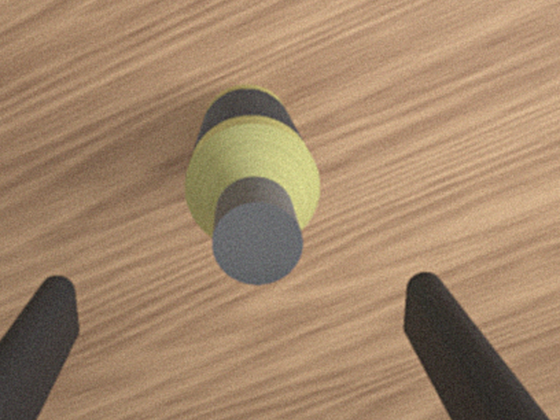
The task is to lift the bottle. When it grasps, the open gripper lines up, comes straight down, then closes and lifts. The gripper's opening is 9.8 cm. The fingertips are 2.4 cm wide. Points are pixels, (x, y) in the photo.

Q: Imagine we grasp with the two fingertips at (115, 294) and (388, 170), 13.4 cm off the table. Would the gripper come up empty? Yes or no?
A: No
